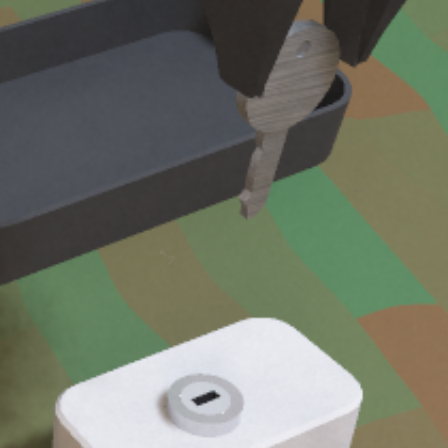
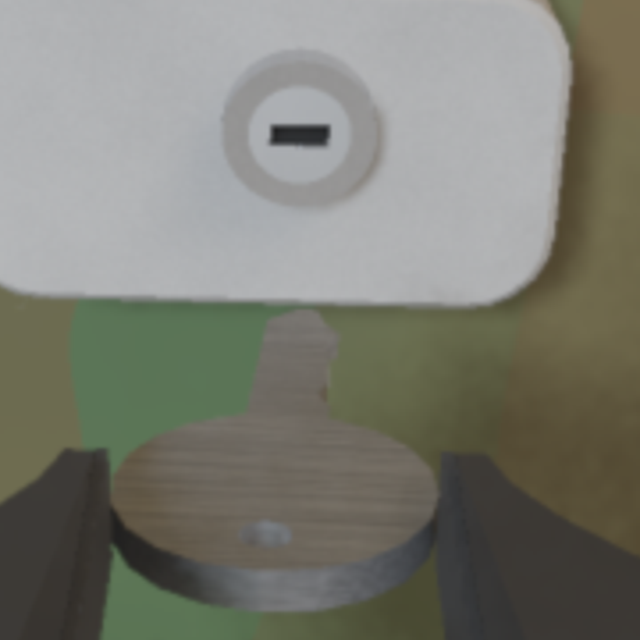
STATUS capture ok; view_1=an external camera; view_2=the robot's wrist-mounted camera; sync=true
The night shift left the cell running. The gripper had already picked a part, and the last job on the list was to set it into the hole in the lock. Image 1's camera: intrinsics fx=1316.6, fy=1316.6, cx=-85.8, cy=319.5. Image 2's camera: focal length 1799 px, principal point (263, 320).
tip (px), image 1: (247, 215)
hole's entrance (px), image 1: (205, 398)
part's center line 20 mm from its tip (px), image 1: (268, 143)
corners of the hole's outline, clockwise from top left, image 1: (190, 399), (213, 390), (220, 396), (197, 406)
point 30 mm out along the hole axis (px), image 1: (219, 309)
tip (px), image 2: (306, 321)
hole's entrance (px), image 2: (299, 135)
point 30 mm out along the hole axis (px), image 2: (301, 230)
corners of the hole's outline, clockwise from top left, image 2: (269, 123), (330, 125), (329, 147), (269, 145)
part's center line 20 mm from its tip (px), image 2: (290, 411)
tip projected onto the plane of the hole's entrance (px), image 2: (301, 104)
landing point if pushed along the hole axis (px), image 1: (215, 407)
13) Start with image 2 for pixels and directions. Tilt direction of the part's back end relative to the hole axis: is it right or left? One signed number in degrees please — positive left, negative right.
5
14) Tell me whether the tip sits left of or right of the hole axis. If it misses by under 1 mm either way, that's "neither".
neither
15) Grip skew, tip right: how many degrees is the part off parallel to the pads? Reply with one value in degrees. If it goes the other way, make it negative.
5
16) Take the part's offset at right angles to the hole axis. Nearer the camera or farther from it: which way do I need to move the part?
Farther from it.
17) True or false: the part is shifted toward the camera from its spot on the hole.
True
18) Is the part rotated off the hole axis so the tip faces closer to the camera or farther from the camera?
farther
